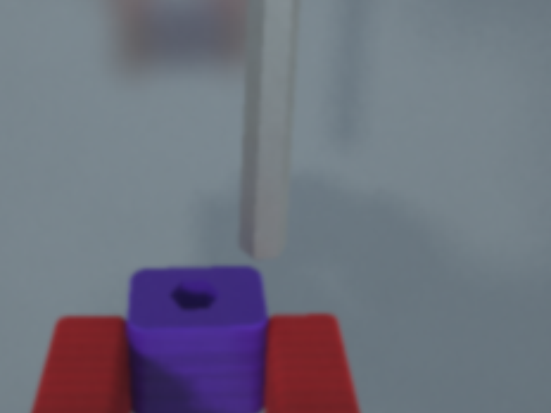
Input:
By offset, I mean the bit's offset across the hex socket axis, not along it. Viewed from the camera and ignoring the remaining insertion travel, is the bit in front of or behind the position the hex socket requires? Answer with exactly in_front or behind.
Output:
in_front
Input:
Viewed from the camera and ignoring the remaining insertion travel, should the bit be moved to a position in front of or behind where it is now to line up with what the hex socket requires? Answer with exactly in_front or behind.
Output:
behind
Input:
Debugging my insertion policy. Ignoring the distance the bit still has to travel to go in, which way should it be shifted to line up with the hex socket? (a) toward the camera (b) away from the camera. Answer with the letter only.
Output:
b
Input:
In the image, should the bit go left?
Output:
Yes
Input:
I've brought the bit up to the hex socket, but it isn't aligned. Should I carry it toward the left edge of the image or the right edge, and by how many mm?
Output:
The left edge, 9.2 mm
